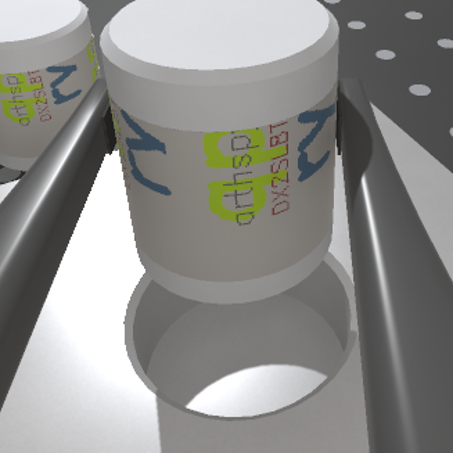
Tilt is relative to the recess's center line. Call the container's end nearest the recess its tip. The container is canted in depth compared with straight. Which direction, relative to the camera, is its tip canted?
Toward the camera
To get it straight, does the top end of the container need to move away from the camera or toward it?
Toward
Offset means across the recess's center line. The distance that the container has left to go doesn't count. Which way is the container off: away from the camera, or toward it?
away
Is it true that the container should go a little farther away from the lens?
No
